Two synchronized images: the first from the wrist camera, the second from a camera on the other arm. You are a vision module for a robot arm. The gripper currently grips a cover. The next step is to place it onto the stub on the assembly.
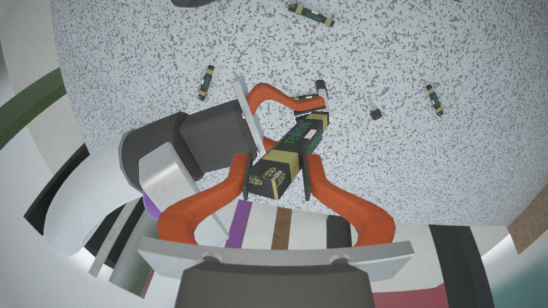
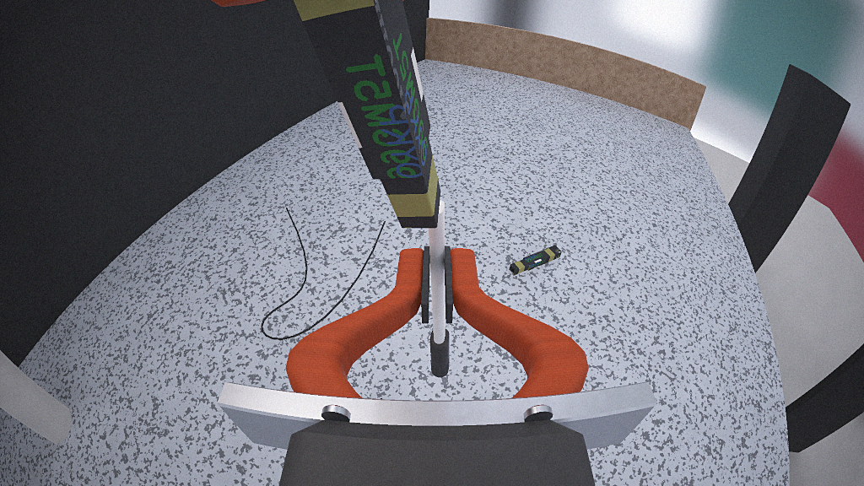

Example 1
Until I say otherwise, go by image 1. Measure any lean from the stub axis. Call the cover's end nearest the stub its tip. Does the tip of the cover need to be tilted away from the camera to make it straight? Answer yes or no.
no
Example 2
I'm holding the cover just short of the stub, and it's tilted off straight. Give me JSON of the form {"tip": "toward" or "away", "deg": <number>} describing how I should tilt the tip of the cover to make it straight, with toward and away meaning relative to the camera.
{"tip": "toward", "deg": 7}
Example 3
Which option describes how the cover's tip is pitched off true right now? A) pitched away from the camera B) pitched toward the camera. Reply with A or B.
A
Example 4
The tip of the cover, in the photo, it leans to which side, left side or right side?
right
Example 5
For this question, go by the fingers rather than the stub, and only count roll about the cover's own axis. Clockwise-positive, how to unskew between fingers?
+10°
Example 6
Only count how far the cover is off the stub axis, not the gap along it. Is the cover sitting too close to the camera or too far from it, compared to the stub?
Too close
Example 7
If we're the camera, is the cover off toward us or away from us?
toward us
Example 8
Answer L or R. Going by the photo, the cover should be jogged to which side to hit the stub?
R
